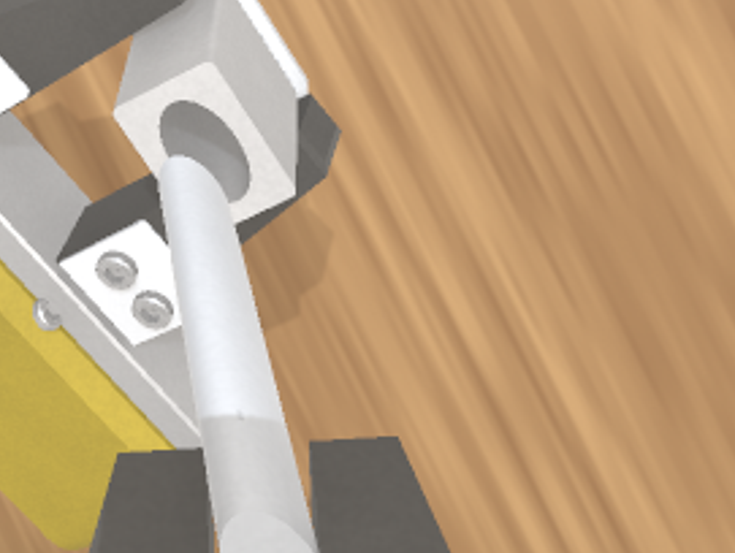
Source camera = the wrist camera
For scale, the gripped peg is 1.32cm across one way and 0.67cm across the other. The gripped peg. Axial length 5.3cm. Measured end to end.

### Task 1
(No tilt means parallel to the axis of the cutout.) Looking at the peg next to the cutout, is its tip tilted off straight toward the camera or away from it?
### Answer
Its tip is tilted off away from the camera.

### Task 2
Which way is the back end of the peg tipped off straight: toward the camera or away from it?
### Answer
The back end is tipped toward the camera.

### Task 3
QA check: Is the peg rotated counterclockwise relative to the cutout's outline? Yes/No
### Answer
No

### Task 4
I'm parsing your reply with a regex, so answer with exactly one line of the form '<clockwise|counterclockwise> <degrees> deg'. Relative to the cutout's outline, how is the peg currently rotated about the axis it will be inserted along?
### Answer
clockwise 6 deg

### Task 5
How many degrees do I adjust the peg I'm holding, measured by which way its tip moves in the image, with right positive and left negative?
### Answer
10°
